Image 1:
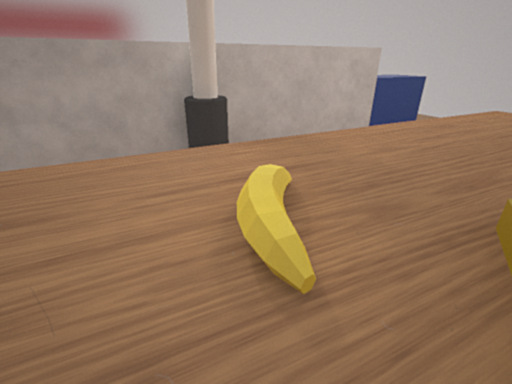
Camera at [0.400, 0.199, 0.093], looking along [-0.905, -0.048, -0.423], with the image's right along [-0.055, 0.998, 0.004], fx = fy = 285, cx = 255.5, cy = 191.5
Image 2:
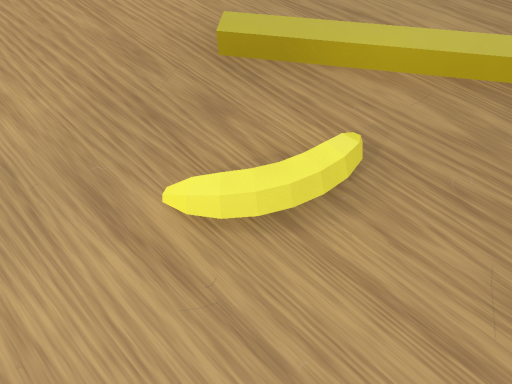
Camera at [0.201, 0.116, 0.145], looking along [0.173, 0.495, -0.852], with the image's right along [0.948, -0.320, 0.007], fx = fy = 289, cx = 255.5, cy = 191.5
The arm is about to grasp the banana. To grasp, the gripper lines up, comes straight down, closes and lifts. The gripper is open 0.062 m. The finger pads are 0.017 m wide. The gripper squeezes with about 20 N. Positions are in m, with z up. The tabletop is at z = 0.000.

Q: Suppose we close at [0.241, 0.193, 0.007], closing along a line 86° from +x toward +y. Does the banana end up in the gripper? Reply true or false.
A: true
